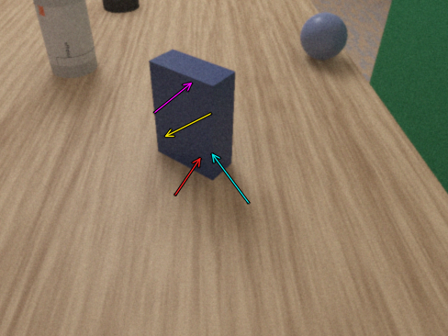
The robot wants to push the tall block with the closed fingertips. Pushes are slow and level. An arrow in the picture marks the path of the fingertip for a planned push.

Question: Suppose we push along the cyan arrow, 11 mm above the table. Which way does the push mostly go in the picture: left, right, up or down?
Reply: up

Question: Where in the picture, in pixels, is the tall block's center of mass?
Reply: (192, 115)

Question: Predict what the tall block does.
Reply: It slides, and turns counterclockwise by about 20° (seen from above).
